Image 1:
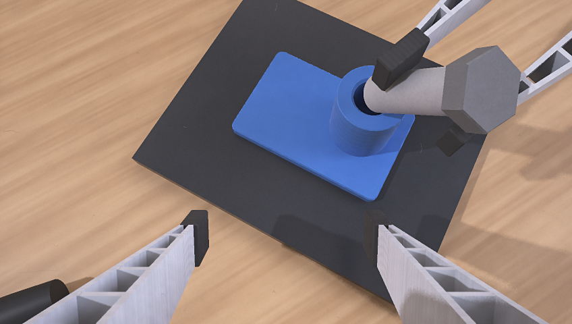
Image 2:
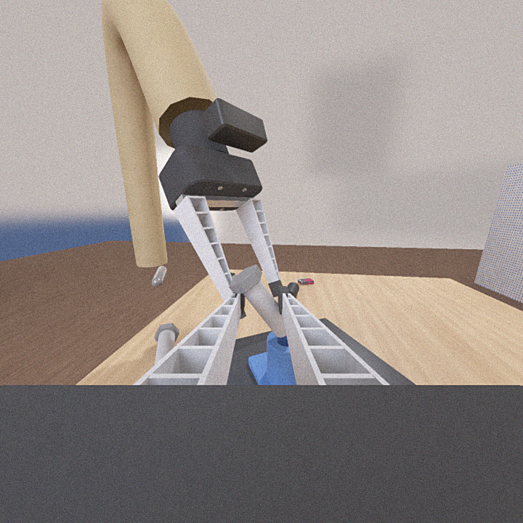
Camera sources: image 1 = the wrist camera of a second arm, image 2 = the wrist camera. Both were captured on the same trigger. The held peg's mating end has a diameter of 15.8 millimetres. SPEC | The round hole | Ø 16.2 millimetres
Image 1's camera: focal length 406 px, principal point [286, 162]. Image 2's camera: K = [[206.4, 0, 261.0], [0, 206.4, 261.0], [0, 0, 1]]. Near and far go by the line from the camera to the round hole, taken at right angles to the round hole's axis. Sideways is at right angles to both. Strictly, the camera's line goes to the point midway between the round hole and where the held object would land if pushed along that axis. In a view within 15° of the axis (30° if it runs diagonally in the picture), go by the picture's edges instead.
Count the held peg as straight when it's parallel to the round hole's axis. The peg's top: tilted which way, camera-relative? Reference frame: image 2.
Toward the camera.
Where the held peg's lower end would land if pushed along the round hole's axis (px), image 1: [373, 100]
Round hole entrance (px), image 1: [373, 96]
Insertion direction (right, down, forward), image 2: [0.00, 0.97, 0.26]
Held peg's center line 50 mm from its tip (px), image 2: [247, 281]
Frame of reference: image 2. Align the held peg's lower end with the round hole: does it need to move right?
Yes
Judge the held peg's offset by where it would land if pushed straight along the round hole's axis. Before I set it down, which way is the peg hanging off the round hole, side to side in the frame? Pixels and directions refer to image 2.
Left
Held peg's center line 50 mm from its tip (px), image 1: [477, 90]
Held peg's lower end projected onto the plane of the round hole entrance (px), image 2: [285, 338]
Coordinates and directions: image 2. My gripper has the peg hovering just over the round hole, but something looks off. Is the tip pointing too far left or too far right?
Too far right.
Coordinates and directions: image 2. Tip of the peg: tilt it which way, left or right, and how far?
34° to the left
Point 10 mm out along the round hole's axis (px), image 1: [378, 85]
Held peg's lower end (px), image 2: [285, 330]
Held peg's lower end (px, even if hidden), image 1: [377, 93]
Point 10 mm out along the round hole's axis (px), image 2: [287, 327]
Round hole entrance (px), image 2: [287, 339]
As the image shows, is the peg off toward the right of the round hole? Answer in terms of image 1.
Yes
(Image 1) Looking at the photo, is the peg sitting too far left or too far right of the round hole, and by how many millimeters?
Too far right, 0.9 mm
